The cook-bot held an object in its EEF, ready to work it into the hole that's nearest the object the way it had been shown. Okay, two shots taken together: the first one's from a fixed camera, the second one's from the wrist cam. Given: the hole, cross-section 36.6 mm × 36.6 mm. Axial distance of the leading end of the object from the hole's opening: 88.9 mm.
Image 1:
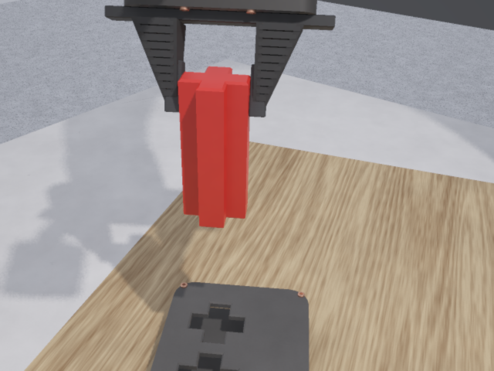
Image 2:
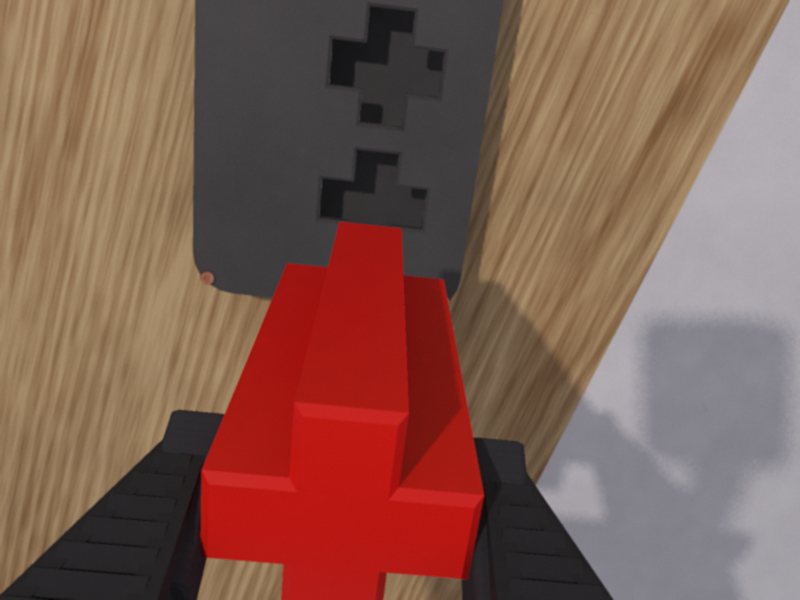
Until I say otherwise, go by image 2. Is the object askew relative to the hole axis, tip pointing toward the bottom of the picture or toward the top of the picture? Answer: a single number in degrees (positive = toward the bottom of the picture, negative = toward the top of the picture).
-0.4
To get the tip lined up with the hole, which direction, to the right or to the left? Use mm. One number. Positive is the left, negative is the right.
0.0
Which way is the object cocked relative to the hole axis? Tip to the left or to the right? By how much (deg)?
0.0°
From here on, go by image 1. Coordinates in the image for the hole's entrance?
(217, 321)
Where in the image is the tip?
(216, 211)
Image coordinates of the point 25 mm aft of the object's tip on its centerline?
(215, 174)
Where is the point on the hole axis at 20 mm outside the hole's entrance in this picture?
(216, 299)
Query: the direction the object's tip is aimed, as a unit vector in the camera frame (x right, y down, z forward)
[-0.02, 0.87, 0.50]
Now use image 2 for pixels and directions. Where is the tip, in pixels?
(363, 297)
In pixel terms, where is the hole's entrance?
(372, 204)
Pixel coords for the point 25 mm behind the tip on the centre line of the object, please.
(358, 343)
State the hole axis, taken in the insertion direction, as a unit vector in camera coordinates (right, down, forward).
[-0.01, -0.37, 0.93]
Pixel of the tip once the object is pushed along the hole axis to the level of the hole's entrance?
(372, 204)
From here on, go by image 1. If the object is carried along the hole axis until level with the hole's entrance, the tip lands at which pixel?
(216, 321)
